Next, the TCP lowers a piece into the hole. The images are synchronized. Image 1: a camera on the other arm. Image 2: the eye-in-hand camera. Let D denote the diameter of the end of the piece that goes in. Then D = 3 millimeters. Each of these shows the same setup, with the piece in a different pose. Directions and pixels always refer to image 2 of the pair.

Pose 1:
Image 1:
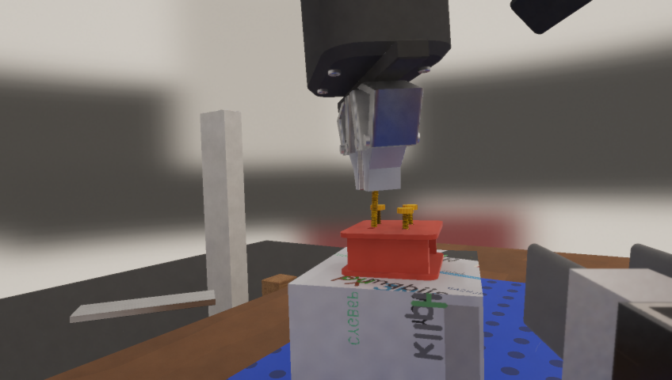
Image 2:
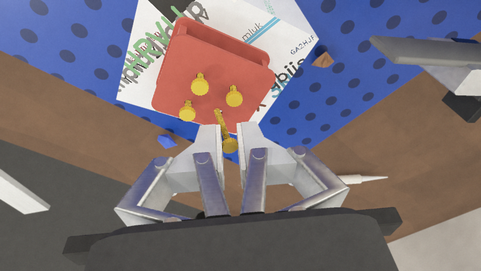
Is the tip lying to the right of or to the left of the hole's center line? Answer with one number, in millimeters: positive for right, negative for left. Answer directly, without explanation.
-1
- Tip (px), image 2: [216, 110]

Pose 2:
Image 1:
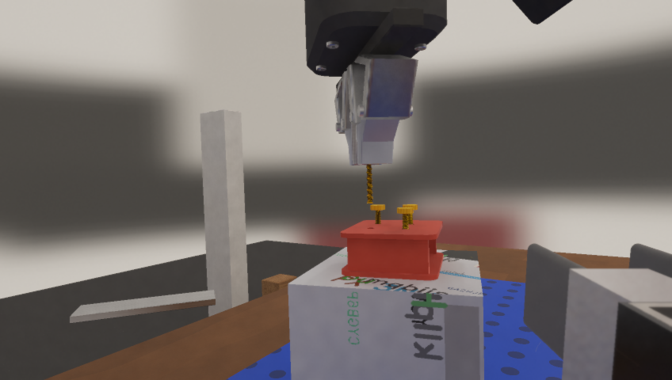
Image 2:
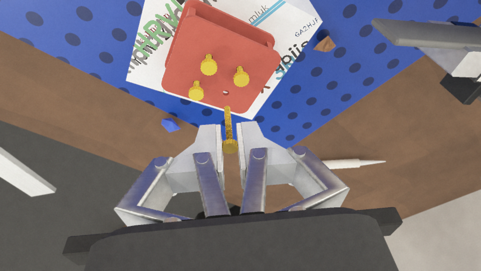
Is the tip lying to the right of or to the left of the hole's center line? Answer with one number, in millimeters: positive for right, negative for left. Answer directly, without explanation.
0
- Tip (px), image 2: [227, 107]

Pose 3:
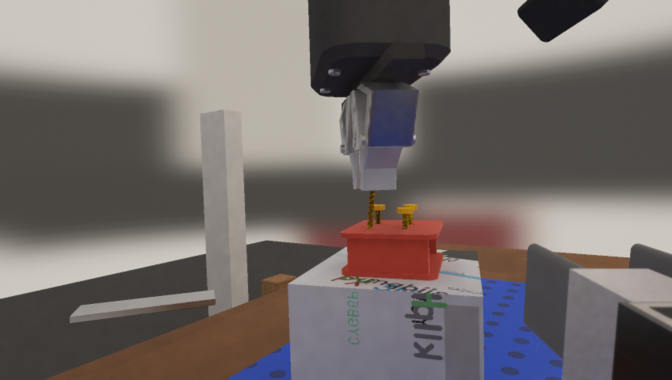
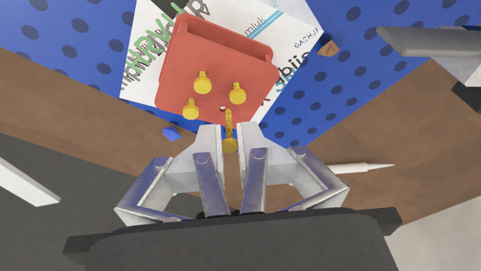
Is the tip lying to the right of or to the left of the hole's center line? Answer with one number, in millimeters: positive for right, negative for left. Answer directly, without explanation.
3
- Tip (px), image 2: [228, 110]
